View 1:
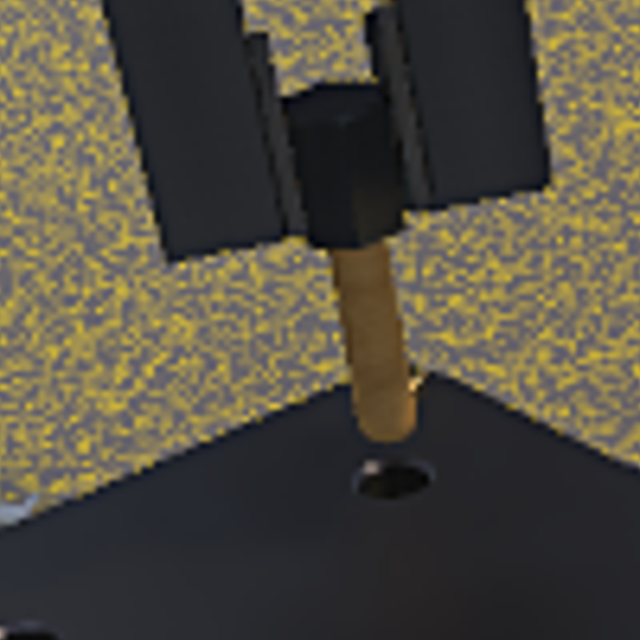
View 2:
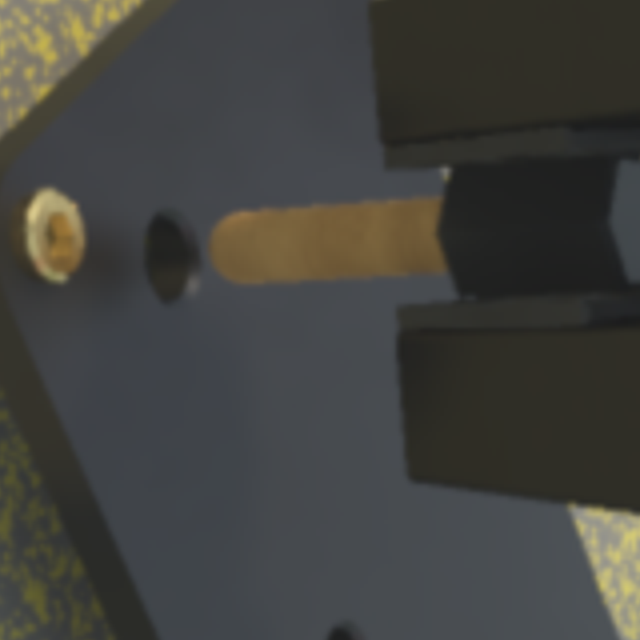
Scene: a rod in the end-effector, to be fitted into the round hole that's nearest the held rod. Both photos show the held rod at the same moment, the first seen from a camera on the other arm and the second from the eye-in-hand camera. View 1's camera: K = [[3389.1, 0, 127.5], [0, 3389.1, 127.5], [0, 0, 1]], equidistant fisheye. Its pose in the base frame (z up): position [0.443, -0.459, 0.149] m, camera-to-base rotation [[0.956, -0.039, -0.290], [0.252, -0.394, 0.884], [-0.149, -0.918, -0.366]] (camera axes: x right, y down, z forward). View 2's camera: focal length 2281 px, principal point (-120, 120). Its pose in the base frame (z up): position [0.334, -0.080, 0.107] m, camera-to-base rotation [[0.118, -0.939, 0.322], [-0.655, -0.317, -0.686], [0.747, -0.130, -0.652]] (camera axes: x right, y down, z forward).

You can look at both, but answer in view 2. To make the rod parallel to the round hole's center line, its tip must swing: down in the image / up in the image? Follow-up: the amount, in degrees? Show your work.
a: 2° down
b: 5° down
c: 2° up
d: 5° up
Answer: Tip at (215, 250)
30 mm back along its center line: (615, 223)
If it were straight, that would be at (613, 206)
The difference has a component of 16.9 px down in the image
At about 15.83 px/mm, that's 16.9 / 15.83 = 1.1 mm
Its rear end leans asin(1.1 / 30) = 2° that way, so its tip points up in the image
=> a
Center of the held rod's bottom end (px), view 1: (391, 439)
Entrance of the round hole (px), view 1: (393, 477)
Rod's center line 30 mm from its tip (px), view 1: (334, 115)
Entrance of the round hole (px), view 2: (172, 258)
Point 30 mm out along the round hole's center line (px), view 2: (559, 216)
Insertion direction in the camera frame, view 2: [-0.75, 0.13, 0.65]
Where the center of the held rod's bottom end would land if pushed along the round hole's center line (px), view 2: (172, 254)
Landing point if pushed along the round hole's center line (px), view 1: (396, 477)

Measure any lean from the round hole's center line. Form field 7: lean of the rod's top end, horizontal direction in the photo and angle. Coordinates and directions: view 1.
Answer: Left, 2°

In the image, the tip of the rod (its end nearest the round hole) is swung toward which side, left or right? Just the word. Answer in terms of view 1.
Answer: right

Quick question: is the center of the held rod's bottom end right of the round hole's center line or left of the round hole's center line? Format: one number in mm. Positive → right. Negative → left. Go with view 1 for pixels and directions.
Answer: +0.2

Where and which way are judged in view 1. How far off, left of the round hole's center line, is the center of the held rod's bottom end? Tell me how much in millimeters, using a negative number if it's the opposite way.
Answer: -0.2
